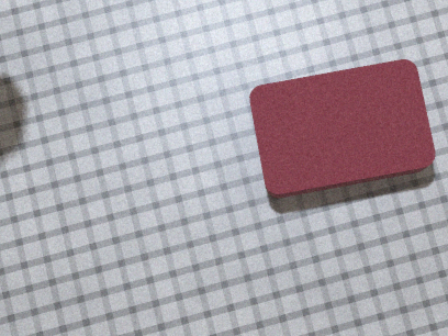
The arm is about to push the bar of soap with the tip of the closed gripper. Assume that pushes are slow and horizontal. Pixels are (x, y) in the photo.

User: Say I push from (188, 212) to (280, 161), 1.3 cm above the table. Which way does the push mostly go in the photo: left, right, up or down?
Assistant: right

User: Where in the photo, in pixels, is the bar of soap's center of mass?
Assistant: (340, 129)

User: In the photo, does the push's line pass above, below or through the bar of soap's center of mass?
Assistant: Through it

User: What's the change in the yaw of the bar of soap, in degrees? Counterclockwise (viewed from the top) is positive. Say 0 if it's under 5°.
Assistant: 0
